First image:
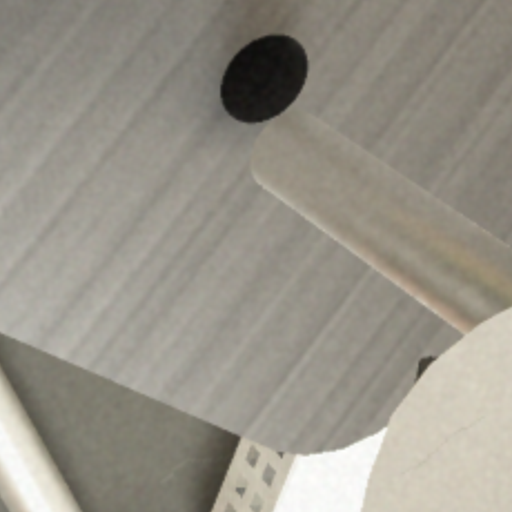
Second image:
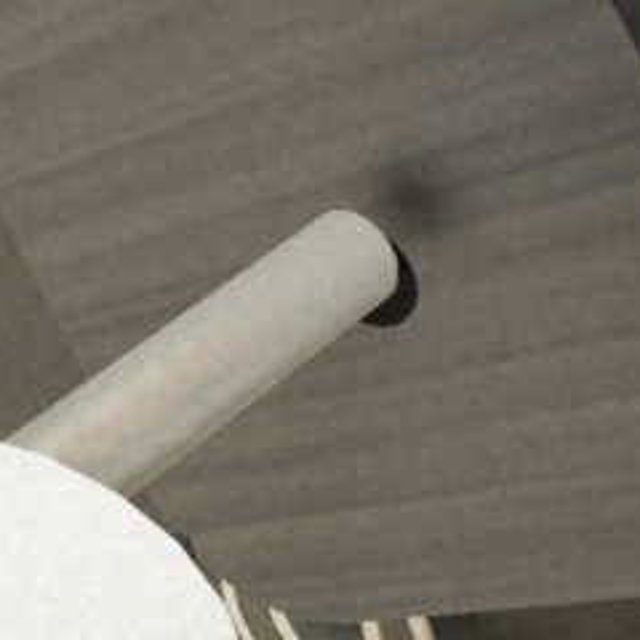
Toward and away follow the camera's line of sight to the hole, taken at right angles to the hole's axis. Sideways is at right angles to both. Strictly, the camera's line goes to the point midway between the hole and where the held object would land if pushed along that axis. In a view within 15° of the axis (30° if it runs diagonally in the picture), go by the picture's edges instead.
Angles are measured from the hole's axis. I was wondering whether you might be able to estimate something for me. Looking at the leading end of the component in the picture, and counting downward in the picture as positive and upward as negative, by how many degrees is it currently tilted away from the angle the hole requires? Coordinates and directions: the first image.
+4°

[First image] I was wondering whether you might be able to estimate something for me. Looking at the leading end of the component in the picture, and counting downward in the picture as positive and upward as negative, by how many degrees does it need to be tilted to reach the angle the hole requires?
-4°

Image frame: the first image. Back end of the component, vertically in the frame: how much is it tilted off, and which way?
4°, up

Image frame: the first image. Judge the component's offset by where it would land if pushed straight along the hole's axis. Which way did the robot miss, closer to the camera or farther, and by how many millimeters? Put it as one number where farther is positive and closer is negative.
+2.2 mm

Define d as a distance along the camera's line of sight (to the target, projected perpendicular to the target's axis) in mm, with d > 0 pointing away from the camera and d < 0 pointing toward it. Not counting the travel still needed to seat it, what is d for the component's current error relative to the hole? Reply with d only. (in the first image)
2.2

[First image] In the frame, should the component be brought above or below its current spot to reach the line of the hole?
Above

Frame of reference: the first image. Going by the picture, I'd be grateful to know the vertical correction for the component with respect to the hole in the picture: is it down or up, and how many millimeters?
Up, 2.2 mm

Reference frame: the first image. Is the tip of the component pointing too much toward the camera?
Yes

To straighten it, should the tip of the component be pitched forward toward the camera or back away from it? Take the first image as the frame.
The tip should be pitched back away from the camera.
